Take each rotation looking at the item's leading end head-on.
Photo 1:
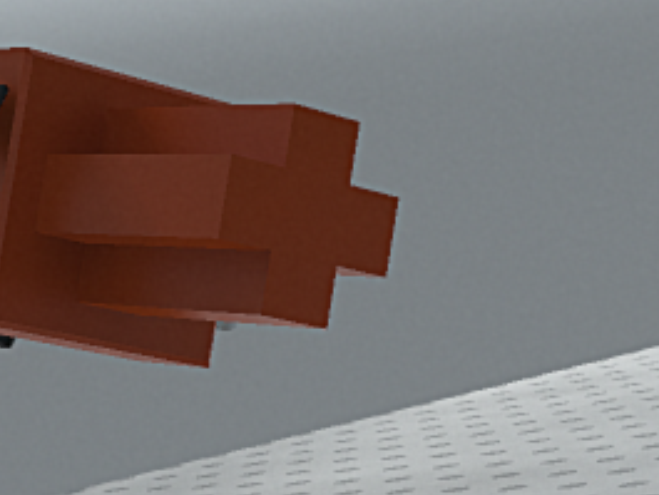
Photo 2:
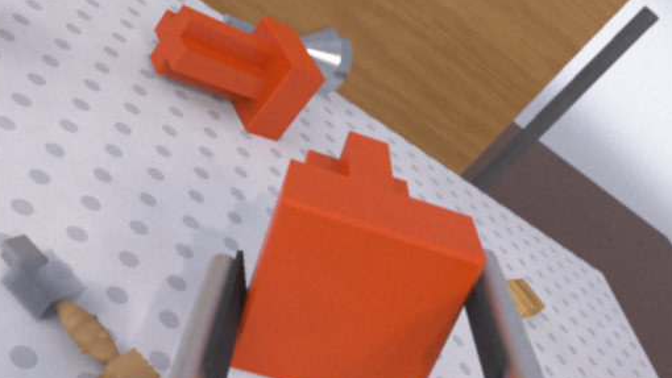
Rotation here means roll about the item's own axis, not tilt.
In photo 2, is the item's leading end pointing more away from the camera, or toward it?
Away

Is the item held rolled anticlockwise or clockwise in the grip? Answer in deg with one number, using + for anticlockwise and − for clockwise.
20.2

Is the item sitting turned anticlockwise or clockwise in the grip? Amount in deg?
20.2° anticlockwise
